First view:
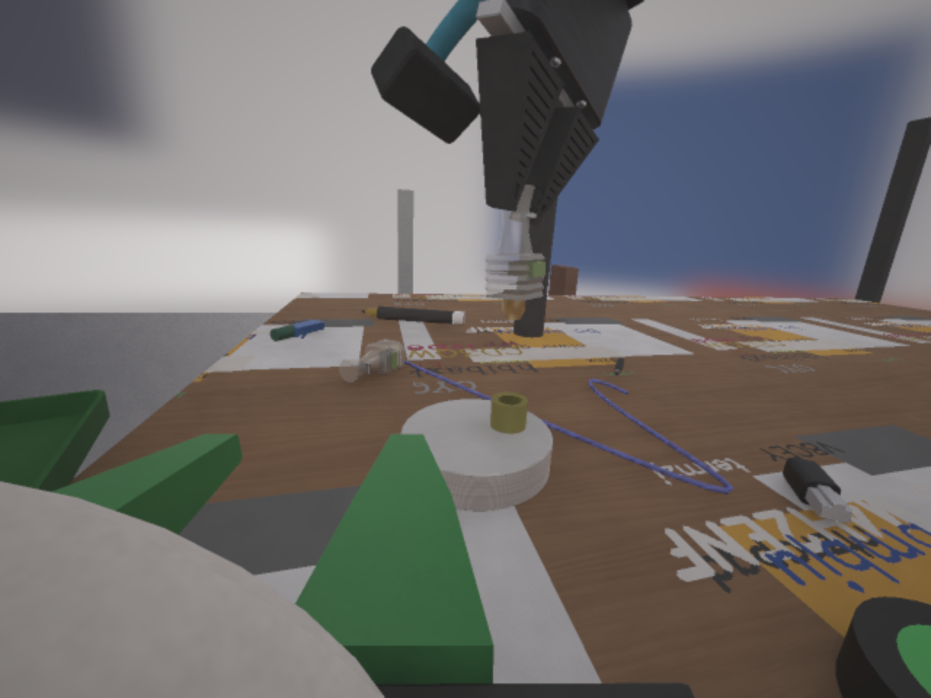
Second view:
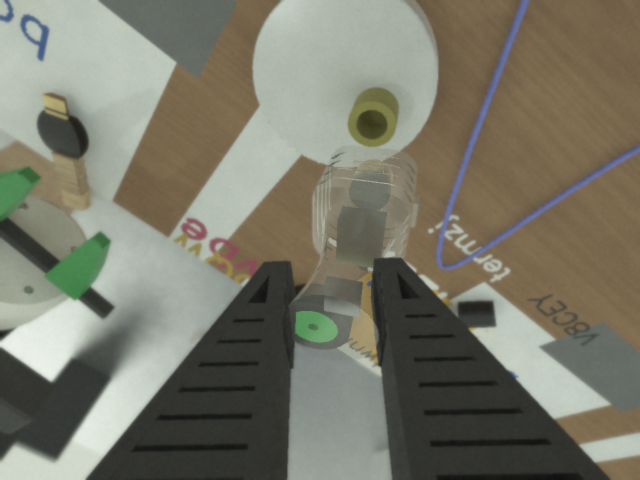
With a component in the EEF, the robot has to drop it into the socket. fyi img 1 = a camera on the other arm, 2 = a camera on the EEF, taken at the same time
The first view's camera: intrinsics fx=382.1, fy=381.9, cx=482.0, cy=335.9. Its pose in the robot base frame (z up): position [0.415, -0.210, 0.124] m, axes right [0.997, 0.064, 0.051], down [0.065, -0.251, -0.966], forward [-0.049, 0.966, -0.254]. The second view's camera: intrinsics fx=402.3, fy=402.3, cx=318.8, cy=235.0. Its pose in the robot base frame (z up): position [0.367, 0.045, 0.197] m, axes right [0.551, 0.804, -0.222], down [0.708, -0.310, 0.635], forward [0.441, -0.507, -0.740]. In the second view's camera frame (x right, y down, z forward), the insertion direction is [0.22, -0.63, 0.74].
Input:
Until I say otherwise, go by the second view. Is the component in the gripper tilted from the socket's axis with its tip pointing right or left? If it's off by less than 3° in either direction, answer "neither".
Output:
neither

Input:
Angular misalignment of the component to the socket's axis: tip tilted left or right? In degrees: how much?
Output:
1.6° right

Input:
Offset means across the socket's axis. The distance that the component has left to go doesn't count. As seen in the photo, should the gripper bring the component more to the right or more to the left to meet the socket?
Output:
It should bring it more to the left.

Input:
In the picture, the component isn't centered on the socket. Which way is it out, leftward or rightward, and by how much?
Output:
Rightward, 5.8 mm

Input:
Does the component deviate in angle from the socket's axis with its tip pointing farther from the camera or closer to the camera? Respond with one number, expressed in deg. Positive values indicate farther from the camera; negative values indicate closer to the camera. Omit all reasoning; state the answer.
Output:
2.9

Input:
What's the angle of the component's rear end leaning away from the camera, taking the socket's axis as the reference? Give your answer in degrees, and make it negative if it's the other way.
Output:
-2.9

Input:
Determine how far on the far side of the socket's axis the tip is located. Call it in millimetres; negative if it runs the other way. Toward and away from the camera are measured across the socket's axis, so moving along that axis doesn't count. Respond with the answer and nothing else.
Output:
-6.4

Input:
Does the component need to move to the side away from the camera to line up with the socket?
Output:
Yes

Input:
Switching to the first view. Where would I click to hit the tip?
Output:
(513, 318)

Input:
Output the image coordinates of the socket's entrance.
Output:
(509, 399)

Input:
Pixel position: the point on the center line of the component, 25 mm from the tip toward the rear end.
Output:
(514, 273)

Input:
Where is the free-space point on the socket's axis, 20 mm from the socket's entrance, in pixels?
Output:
(512, 365)

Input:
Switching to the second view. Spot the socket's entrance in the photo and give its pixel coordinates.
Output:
(371, 125)

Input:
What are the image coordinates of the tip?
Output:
(375, 170)

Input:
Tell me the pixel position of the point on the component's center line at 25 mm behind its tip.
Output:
(364, 210)

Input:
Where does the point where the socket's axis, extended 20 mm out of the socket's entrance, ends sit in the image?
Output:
(365, 147)

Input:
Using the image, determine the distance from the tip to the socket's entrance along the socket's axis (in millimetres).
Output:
45.0

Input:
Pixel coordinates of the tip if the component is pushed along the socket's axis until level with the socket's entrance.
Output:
(388, 114)

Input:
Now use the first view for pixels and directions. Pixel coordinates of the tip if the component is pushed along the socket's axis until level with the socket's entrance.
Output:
(508, 393)

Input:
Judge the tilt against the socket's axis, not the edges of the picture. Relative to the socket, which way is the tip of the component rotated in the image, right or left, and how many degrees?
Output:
Right, 3.3 degrees

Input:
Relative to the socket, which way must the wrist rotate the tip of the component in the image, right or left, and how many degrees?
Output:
Left, 3.3 degrees

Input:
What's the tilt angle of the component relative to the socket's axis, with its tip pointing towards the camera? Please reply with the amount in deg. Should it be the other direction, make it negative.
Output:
0.7
